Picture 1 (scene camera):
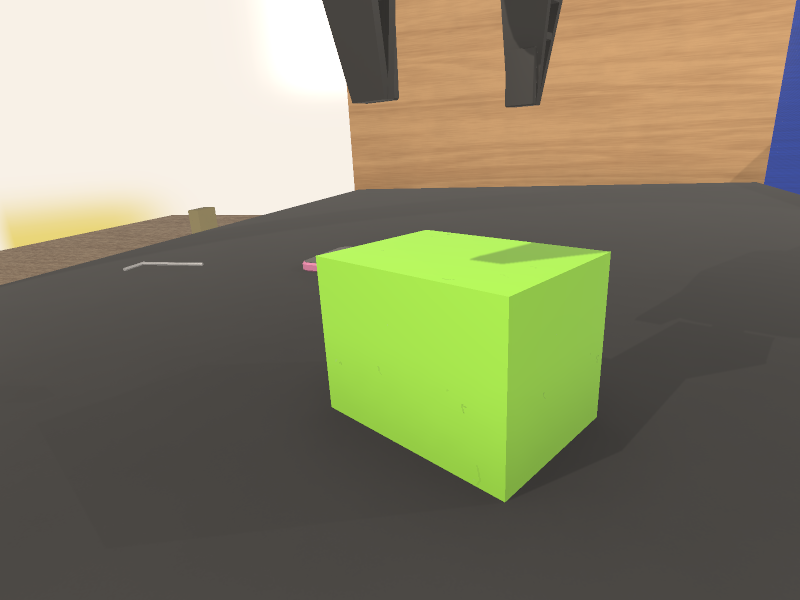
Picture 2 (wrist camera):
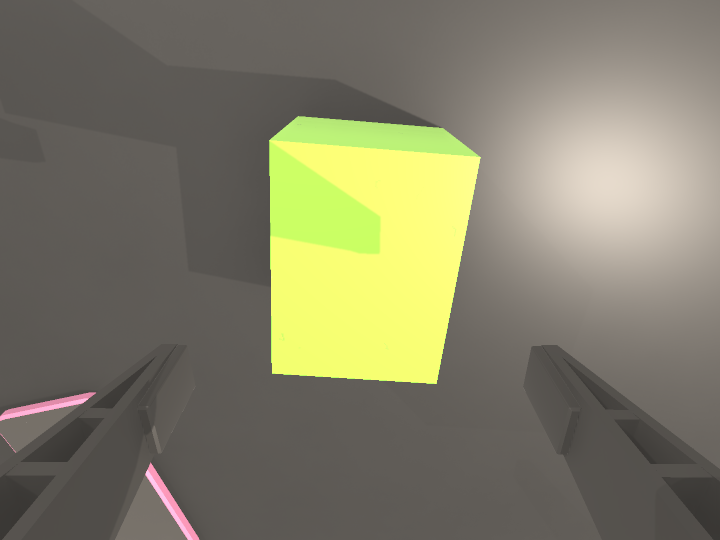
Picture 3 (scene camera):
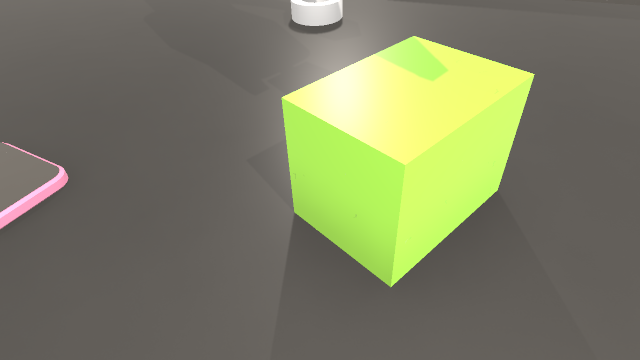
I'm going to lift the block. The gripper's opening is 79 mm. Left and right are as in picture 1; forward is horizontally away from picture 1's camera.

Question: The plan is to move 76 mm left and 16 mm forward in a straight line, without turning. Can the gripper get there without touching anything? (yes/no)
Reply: yes
